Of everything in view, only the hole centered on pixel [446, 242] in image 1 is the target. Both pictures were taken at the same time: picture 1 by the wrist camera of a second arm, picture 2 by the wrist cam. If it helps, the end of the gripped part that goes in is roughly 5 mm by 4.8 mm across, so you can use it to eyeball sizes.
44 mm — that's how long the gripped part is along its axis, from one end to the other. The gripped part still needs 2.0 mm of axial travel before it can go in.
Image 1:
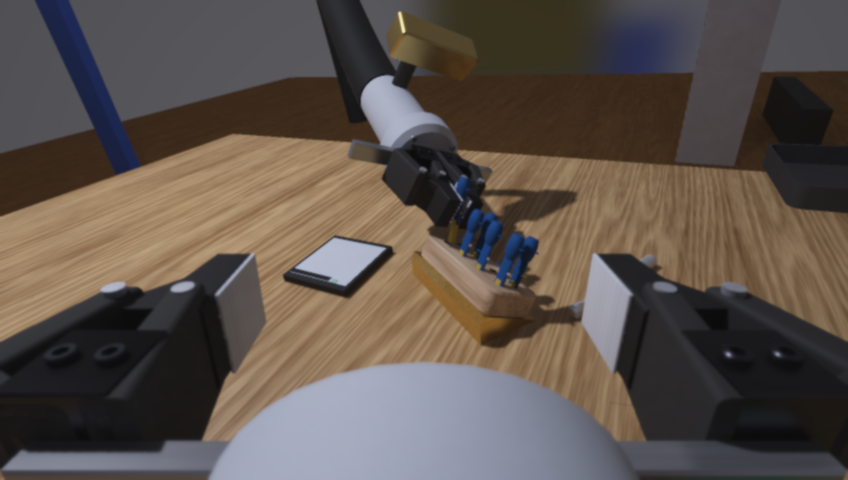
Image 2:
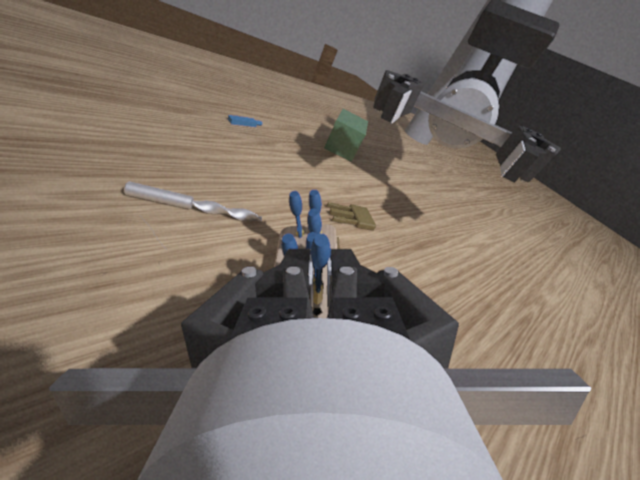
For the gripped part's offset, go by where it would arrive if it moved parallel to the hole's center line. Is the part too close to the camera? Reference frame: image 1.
Yes.
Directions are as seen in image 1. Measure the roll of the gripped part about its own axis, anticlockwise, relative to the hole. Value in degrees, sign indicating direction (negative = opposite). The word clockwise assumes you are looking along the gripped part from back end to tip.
0
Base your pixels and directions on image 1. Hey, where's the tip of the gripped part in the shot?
(451, 242)
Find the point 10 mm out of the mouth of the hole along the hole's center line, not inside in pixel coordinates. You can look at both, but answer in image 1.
(452, 229)
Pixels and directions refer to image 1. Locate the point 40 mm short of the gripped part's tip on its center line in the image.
(463, 183)
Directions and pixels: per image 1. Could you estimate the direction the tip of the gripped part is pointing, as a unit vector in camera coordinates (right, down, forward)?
[-0.19, 0.95, 0.25]
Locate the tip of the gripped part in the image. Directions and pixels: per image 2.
(317, 301)
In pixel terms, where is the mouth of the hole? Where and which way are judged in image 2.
(317, 311)
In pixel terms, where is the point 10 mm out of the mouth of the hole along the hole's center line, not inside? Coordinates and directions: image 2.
(315, 298)
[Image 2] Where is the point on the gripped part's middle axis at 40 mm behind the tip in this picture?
(320, 246)
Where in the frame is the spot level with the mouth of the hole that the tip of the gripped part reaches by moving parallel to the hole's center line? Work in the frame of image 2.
(317, 303)
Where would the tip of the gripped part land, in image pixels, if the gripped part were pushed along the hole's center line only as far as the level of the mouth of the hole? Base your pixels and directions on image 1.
(450, 245)
